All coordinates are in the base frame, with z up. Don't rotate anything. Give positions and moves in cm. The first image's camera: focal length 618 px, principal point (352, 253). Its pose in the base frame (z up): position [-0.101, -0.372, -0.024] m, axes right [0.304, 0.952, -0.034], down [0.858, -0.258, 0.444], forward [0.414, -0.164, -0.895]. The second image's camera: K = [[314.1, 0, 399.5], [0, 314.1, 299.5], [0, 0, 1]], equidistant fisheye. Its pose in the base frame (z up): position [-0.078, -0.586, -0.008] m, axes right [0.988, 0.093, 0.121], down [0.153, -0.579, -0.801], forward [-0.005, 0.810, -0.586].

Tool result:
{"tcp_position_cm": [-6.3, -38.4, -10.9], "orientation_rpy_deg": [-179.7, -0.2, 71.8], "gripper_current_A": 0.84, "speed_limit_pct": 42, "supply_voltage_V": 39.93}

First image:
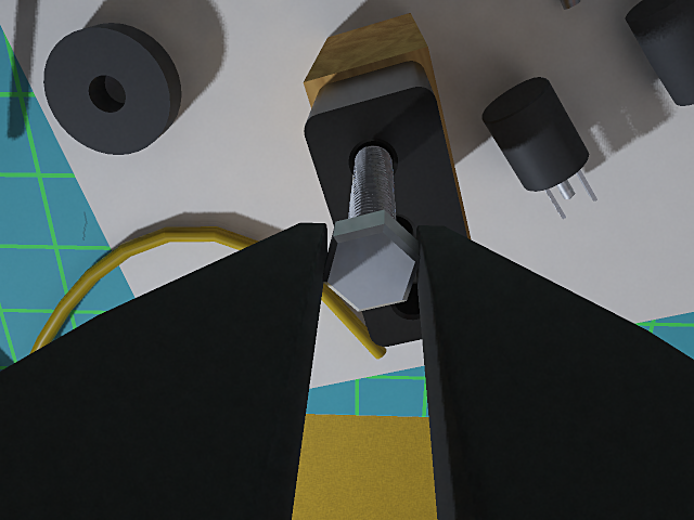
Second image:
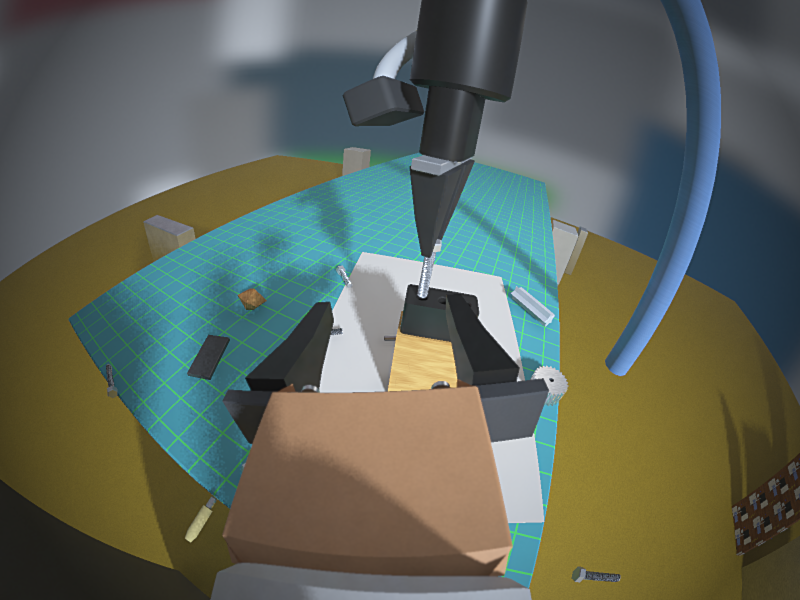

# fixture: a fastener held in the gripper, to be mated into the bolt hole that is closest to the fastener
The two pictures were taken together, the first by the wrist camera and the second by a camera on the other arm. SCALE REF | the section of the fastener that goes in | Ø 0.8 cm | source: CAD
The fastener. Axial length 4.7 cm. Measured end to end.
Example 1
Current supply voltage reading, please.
39.93 V
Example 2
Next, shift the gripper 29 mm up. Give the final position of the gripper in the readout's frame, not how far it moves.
[-6.3, -38.4, -8.0]
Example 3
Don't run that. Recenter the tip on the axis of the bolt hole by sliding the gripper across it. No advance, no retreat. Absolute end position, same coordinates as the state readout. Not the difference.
[-6.3, -38.4, -10.9]
